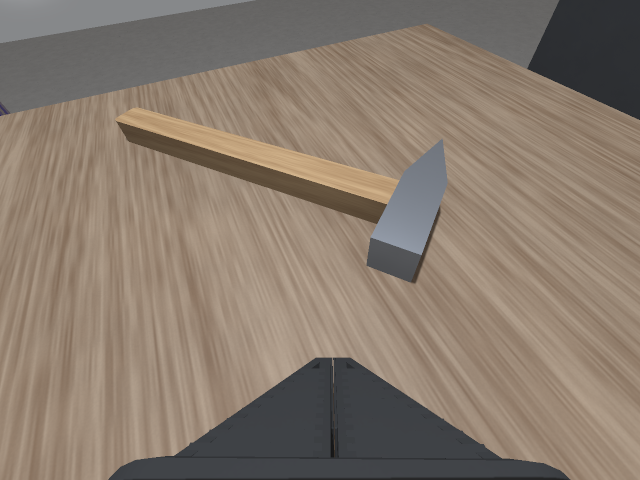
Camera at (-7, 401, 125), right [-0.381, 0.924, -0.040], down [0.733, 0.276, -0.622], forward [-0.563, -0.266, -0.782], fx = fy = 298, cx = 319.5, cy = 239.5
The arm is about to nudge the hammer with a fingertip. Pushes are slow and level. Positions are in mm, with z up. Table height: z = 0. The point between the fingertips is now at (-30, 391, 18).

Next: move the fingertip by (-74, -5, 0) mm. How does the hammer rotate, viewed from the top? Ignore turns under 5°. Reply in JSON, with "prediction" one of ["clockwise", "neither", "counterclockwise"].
{"prediction": "neither"}

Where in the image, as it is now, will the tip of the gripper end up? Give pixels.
(378, 221)

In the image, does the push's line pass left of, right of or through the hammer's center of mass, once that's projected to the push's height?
Through it

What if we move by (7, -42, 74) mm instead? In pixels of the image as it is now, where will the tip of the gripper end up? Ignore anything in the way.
(73, 208)

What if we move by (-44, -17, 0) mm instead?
(332, 263)
